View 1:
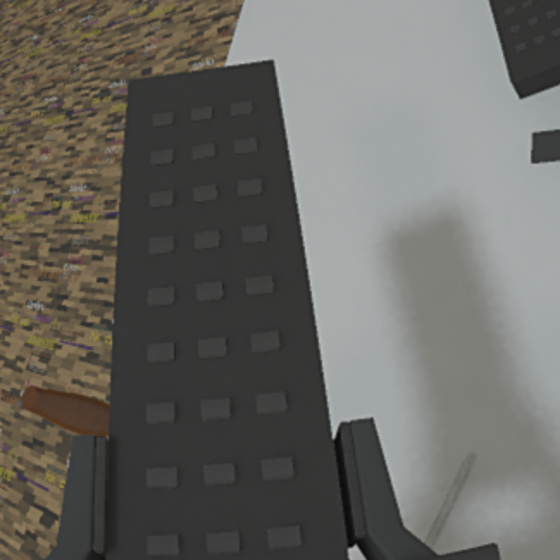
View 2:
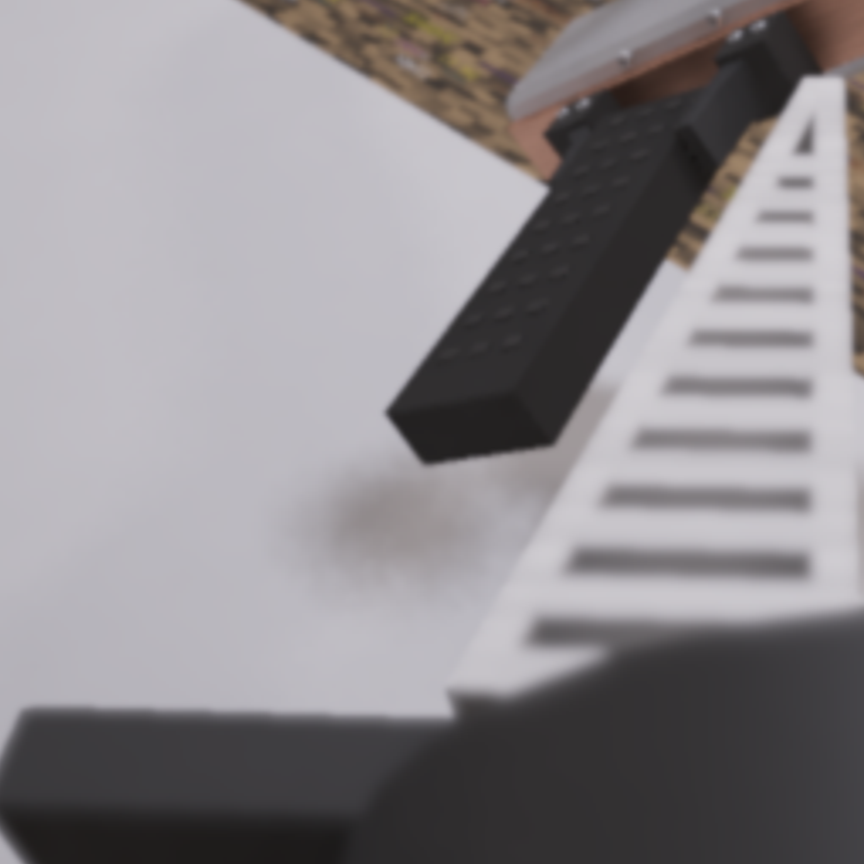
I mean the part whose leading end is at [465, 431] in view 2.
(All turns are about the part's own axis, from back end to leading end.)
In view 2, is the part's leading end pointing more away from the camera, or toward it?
Toward
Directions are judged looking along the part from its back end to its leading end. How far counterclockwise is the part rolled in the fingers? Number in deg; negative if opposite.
6
